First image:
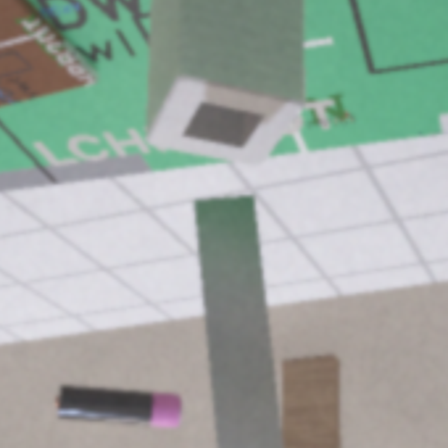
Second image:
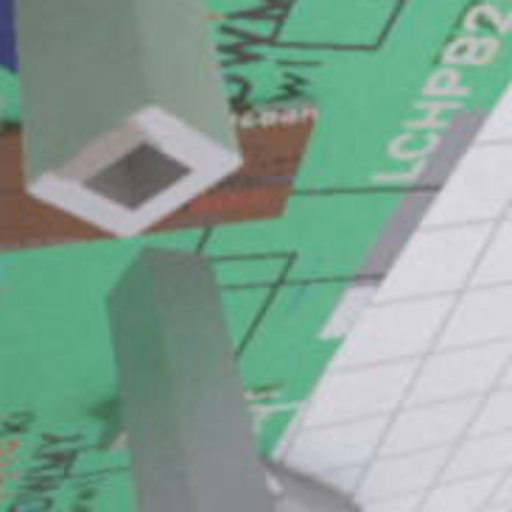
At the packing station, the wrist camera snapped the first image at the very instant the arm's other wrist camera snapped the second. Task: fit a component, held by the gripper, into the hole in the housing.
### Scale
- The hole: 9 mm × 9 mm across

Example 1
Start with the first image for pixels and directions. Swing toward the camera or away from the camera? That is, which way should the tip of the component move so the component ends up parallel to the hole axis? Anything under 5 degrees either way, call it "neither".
neither

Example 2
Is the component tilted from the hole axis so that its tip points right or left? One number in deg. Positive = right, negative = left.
-6

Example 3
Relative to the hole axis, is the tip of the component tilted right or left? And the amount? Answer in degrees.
6 degrees left

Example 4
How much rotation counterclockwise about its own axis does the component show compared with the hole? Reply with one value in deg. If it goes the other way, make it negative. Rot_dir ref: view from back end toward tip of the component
20

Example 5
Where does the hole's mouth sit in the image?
(222, 125)

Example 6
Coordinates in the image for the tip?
(224, 212)

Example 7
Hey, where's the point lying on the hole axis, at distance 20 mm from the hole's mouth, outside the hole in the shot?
(220, 263)

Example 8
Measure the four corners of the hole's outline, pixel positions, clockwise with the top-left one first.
(200, 101), (265, 115), (242, 148), (181, 136)

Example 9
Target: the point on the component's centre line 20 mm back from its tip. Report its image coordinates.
(239, 353)

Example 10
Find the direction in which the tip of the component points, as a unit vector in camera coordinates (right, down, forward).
[-0.10, -0.96, 0.27]

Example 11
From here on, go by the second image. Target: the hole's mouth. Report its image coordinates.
(138, 177)

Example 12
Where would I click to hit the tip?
(158, 276)

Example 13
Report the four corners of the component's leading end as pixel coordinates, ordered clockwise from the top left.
(144, 244), (210, 255), (172, 305), (104, 297)

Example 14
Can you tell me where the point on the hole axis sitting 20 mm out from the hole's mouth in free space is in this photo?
(163, 346)

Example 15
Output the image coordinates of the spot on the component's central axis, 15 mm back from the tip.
(184, 408)

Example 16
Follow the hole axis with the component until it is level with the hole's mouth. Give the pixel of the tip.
(143, 175)

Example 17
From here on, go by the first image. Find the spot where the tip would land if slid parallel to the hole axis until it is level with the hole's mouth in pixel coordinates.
(226, 127)
